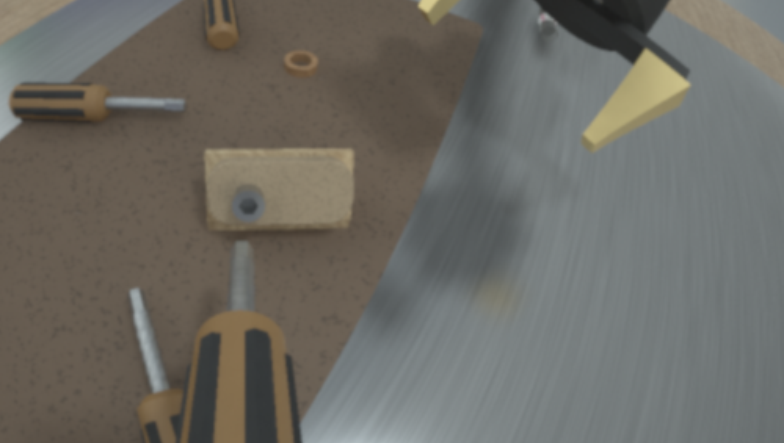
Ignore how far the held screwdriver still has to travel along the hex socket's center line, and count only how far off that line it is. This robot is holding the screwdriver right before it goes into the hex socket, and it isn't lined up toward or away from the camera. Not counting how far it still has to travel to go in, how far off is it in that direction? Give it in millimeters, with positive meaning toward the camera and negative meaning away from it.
-1 mm

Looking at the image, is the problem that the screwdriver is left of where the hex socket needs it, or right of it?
It's left of it.

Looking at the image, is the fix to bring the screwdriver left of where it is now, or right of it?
The fix is to bring it right.

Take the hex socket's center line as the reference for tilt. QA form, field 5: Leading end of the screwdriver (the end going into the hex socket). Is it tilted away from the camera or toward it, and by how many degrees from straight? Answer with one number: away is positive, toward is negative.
-4°
